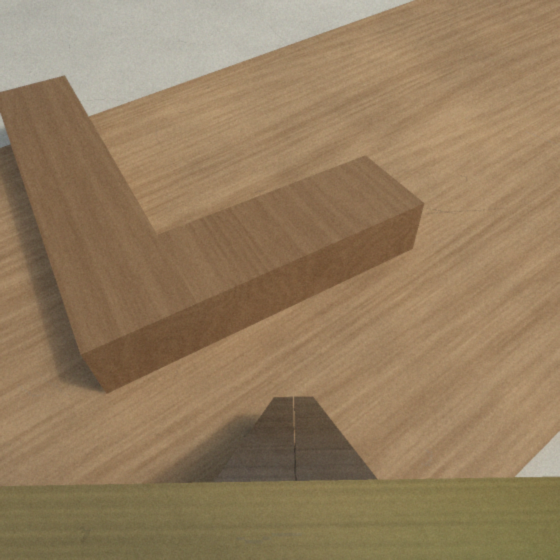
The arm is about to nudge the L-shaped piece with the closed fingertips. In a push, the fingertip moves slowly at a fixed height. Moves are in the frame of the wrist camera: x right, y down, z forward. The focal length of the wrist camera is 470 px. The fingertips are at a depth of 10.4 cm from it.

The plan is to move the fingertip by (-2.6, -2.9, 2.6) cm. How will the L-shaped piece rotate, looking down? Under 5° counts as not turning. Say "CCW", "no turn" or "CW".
no turn

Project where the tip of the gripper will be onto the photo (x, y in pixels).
(198, 288)

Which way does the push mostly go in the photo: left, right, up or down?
up
